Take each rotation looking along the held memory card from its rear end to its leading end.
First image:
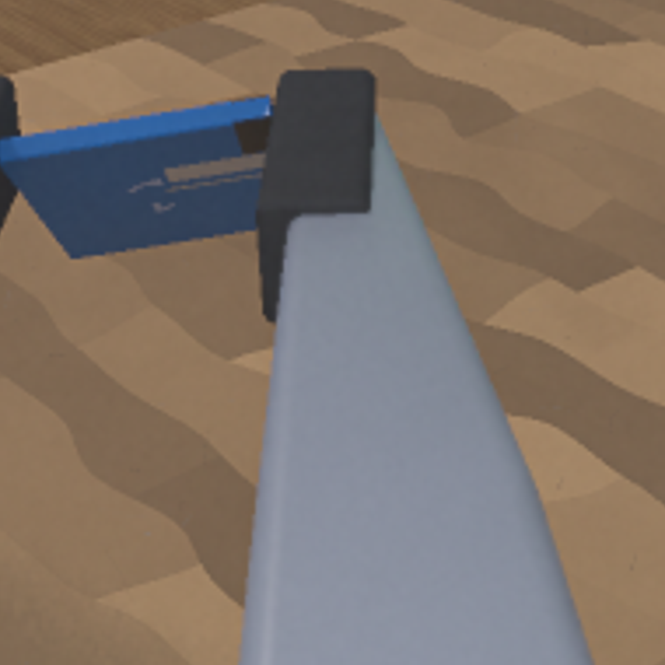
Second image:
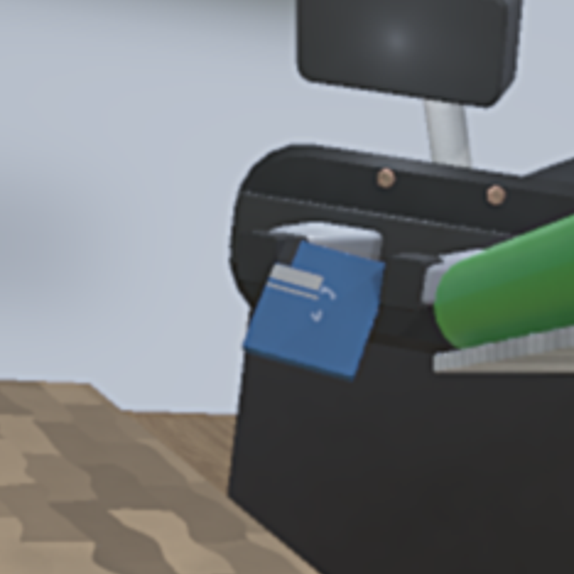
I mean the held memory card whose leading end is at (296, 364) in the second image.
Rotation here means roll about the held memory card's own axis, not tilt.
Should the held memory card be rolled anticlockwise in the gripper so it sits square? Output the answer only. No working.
no
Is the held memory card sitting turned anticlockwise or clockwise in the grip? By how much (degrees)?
9° anticlockwise
